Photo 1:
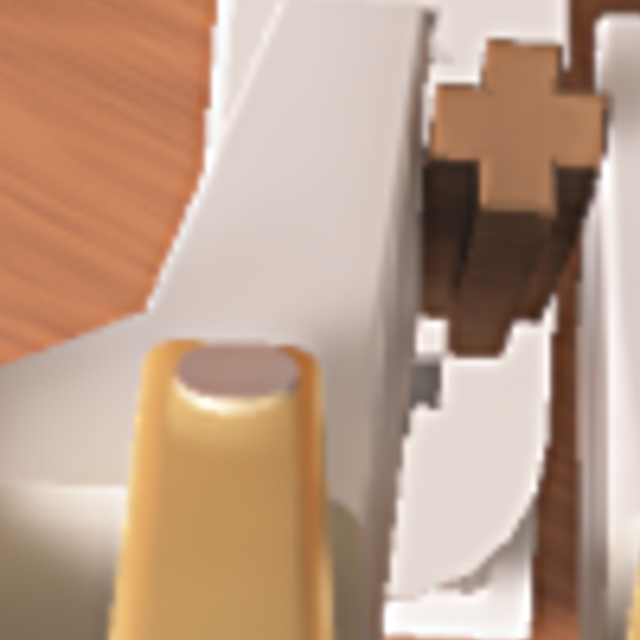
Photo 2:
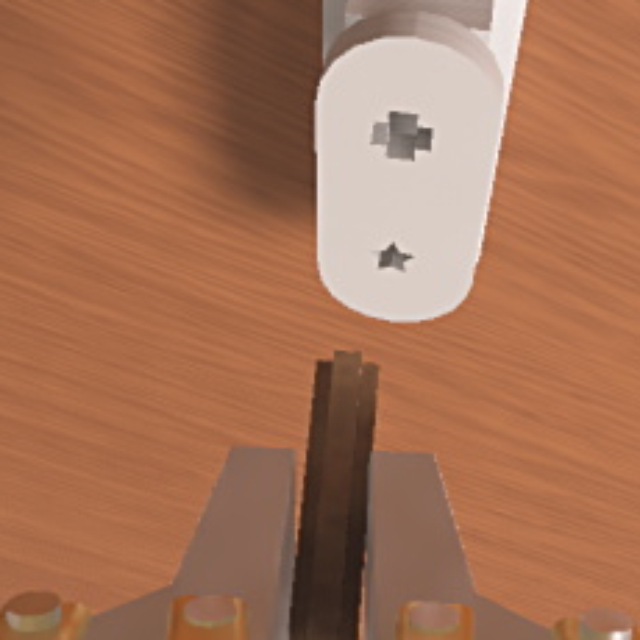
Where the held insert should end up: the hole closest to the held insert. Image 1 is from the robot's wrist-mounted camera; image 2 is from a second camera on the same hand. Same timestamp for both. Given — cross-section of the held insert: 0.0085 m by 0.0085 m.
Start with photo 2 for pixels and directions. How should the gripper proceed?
Swing the held insert's tail end 3.1° left, pivoting on its leading end. Move the held insert 2.5 mm right. Then guide it straight in.
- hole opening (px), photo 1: (388, 377)
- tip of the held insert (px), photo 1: (475, 293)
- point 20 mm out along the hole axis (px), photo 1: (408, 339)
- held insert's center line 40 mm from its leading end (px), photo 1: (517, 140)
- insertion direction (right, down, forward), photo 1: [-0.16, 0.19, 0.97]
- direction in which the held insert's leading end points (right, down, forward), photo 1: [-0.11, 0.21, 0.97]
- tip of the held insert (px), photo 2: (348, 367)
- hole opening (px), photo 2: (401, 136)
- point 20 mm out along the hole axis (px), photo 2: (386, 238)
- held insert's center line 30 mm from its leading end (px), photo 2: (329, 569)
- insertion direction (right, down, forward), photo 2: [0.12, -0.90, 0.42]
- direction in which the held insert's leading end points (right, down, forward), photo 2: [0.07, -0.91, 0.41]
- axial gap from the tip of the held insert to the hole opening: 43.6 mm
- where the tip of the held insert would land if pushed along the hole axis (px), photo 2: (385, 131)
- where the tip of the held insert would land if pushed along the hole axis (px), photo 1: (419, 386)
